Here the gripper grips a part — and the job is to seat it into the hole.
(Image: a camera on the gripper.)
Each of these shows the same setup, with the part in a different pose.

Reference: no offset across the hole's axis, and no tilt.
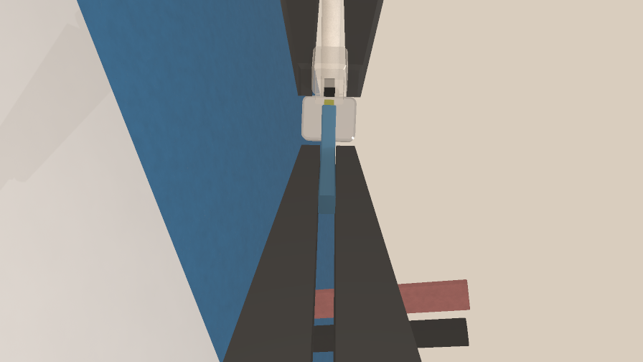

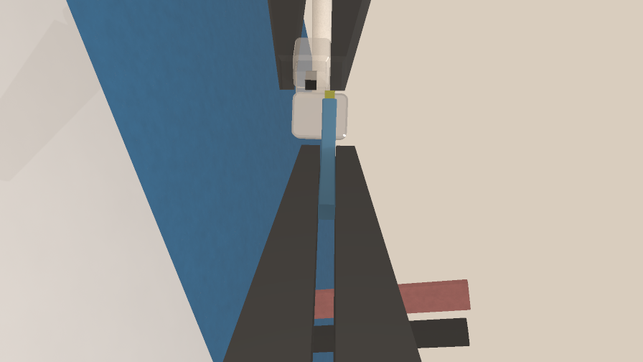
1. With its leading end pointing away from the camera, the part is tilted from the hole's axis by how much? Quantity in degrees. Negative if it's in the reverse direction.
-8
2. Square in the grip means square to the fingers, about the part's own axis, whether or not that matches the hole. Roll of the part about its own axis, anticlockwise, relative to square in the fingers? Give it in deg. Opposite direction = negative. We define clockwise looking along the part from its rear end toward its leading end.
0
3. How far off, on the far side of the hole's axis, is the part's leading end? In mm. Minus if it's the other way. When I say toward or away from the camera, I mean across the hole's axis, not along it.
1.9
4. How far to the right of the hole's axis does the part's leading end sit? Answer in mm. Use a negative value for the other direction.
7.0
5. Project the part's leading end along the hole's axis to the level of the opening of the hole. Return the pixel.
(329, 90)
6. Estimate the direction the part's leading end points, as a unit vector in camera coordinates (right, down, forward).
[0.03, -0.77, 0.64]
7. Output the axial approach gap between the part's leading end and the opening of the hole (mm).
2.3

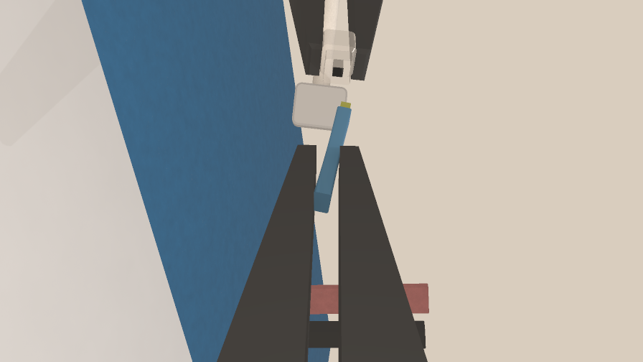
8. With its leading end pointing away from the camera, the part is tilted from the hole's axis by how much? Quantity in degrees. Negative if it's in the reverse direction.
2
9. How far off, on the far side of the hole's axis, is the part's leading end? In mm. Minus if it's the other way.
0.5
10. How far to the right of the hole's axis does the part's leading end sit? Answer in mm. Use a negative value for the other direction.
2.8
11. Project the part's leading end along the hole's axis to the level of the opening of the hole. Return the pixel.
(344, 73)
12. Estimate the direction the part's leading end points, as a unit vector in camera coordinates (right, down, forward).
[0.17, -0.64, 0.75]
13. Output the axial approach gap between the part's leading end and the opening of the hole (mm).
23.3

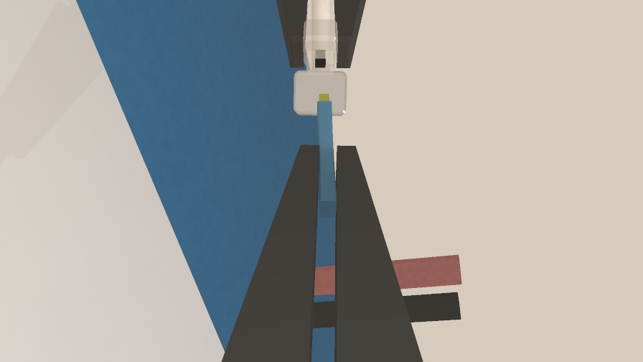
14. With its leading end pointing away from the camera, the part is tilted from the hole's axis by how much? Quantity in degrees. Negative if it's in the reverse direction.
-3
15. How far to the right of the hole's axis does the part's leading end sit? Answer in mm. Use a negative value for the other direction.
1.4
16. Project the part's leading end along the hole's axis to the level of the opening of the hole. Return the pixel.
(323, 63)
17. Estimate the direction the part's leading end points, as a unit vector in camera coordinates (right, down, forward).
[-0.02, -0.73, 0.68]
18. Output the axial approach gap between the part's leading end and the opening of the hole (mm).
23.1

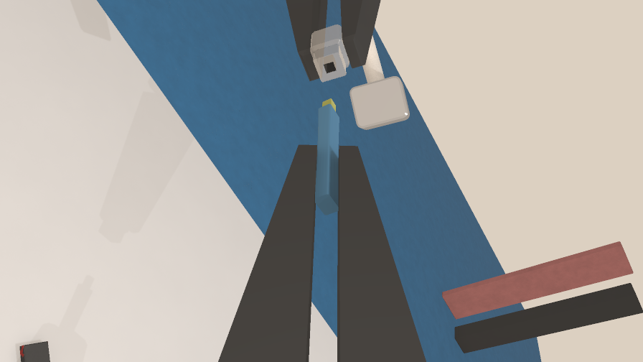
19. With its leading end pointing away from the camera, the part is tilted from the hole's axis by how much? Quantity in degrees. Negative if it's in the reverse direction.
-1
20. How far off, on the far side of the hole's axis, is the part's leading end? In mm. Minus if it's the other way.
0.0
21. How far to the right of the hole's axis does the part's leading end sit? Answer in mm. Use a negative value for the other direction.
0.0
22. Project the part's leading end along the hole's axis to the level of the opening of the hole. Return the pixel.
(329, 67)
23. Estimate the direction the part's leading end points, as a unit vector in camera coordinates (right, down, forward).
[0.02, -0.67, 0.74]
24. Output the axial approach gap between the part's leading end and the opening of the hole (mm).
26.7
